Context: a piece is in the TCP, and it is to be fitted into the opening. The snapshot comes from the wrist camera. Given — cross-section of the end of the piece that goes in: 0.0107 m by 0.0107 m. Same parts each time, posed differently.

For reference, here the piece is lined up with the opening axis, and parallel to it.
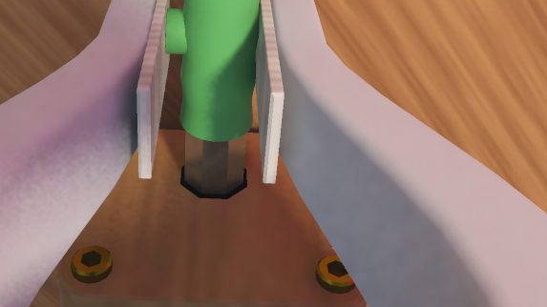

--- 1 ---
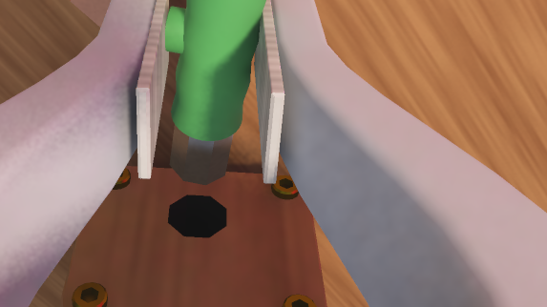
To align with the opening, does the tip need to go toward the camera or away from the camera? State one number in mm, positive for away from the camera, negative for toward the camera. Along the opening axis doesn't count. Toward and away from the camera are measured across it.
4.5
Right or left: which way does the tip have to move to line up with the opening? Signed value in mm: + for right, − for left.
0.4
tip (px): [198, 163]
